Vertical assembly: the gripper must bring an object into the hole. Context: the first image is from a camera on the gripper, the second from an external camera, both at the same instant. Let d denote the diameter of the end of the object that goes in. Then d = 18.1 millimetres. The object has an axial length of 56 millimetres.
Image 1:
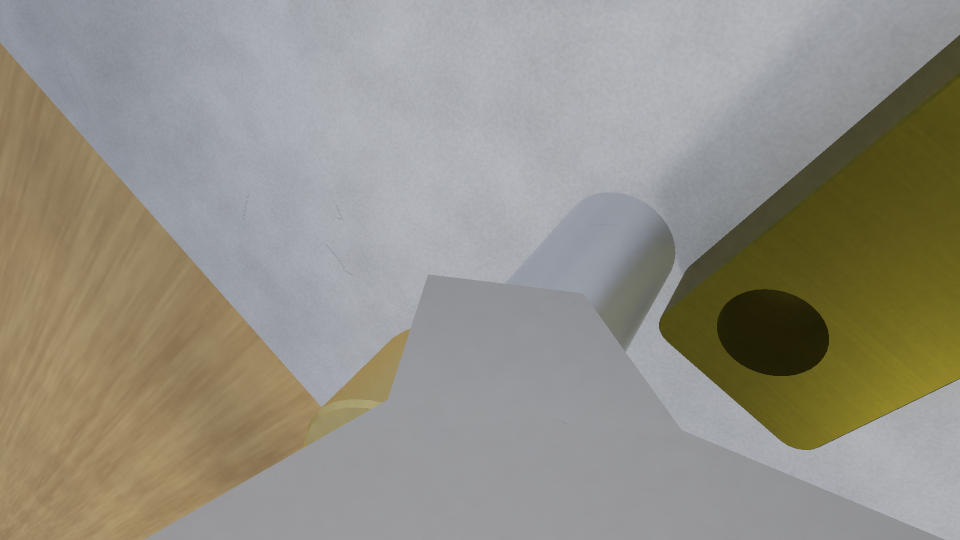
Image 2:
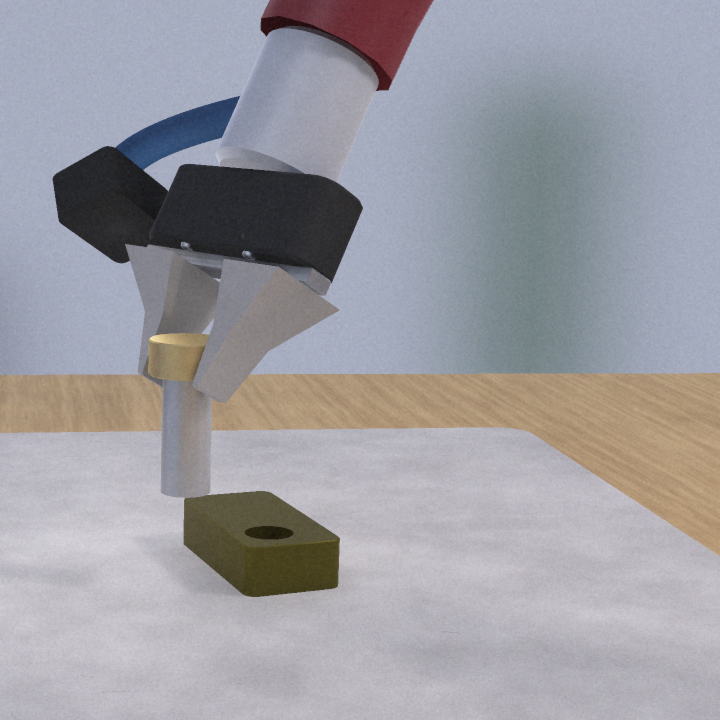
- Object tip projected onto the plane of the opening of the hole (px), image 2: (184, 536)
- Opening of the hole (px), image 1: (770, 333)
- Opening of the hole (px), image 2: (269, 532)
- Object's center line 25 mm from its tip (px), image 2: (186, 424)
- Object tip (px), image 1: (617, 245)
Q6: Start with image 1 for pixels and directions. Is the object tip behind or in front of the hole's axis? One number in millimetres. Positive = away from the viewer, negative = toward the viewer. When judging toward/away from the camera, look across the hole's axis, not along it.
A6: -16
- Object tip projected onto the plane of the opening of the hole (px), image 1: (649, 200)
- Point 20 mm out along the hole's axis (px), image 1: (749, 406)
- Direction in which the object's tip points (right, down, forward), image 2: [-0.04, 0.99, 0.17]
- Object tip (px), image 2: (185, 491)
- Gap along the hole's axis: 17 mm
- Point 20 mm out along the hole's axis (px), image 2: (270, 480)
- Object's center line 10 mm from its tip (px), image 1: (593, 277)
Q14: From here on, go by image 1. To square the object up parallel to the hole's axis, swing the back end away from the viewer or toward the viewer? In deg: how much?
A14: 0.0°
